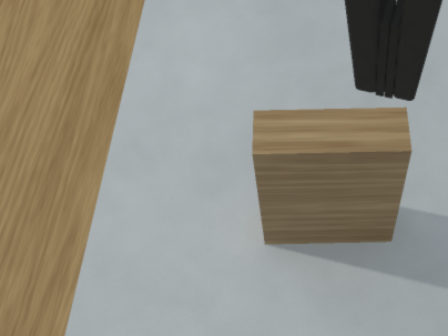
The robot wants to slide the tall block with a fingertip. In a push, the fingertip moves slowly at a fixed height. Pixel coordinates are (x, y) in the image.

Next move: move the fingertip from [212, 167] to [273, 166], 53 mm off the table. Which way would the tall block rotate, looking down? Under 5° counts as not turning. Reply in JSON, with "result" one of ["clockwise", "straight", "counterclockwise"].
{"result": "straight"}
